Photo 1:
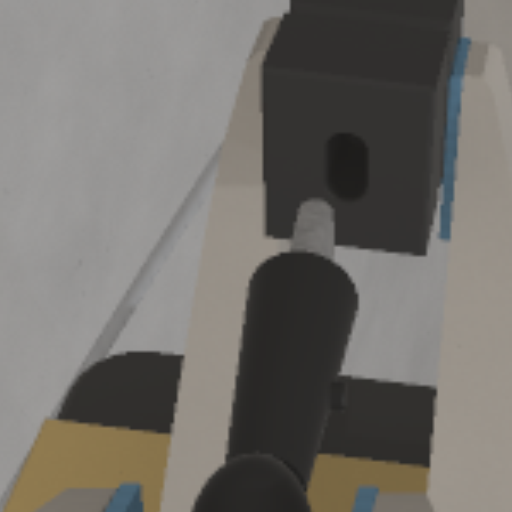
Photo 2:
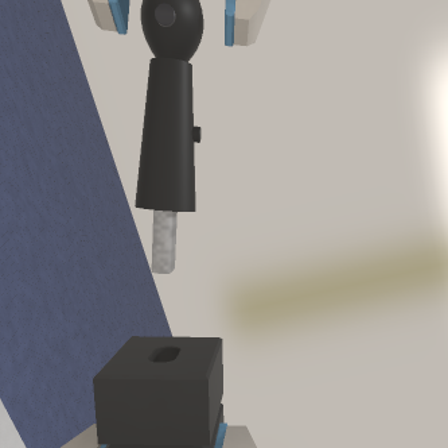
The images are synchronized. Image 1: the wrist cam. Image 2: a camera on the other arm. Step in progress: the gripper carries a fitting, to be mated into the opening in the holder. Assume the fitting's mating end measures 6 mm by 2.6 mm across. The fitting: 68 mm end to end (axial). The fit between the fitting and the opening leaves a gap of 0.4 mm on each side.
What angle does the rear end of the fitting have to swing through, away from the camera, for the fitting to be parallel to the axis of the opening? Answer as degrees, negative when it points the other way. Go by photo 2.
0.0
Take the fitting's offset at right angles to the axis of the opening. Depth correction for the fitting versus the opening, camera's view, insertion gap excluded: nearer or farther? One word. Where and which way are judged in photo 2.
nearer
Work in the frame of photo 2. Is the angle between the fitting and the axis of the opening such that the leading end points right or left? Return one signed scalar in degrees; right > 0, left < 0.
-4.3
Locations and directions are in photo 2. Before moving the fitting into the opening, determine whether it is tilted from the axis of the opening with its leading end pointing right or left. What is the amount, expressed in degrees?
Left, 4.3°
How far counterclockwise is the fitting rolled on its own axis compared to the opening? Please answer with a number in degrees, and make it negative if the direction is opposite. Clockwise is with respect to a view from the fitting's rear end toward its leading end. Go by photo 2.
+2.5
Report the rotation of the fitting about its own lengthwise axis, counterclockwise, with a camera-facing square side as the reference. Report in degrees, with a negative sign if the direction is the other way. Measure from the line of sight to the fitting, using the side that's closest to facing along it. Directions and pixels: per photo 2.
-8.5
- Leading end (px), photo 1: (317, 229)
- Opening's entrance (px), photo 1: (345, 168)
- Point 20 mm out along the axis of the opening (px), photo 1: (295, 328)
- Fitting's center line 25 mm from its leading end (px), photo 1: (267, 474)
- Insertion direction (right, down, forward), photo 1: [0.09, -0.60, 0.80]
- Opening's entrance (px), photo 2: (164, 353)
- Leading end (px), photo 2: (163, 270)
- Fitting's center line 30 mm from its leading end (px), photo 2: (172, 28)
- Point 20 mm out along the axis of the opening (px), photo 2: (158, 204)
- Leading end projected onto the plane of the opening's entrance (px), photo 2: (166, 349)
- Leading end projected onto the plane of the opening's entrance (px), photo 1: (344, 146)
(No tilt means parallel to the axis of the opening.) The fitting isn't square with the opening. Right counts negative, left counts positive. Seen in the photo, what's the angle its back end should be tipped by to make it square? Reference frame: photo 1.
3.9°
